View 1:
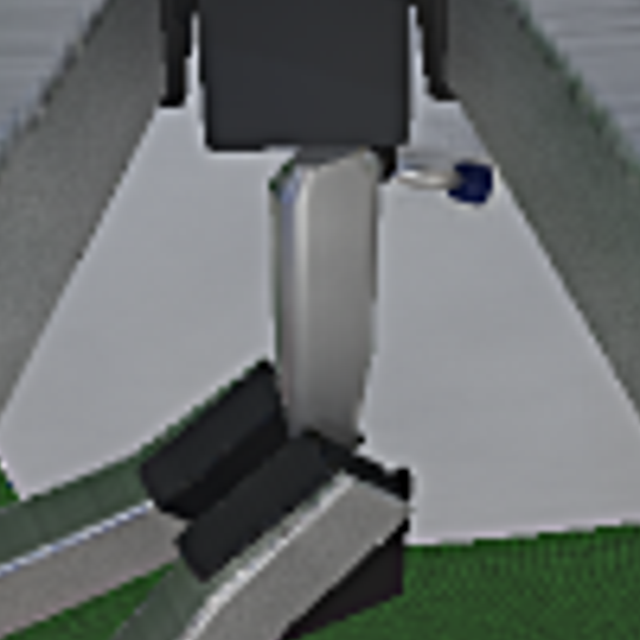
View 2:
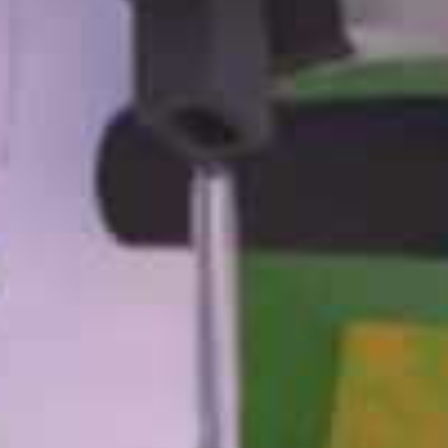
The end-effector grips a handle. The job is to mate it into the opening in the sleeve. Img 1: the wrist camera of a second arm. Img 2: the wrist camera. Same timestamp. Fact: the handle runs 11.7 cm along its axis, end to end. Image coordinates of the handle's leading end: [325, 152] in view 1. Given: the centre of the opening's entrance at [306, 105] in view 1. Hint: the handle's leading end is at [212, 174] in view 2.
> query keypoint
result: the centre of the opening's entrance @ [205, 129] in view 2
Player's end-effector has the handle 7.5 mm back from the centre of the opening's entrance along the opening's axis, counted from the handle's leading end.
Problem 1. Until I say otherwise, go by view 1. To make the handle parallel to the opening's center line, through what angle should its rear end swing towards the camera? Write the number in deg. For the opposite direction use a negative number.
0
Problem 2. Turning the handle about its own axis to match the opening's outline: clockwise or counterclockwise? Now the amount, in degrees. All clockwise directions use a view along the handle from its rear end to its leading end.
25° counterclockwise
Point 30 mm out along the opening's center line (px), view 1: [311, 277]
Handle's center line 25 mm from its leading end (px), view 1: [325, 290]
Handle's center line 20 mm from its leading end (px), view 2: [215, 288]
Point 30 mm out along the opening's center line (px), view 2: [210, 301]
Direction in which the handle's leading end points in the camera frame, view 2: [-0.03, -0.99, 0.16]
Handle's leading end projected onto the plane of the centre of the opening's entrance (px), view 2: [211, 133]
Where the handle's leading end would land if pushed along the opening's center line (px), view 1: [324, 105]
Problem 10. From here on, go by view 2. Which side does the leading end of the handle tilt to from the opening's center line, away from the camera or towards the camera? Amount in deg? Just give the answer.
1° away
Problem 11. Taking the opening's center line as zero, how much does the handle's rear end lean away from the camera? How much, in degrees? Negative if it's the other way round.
-1
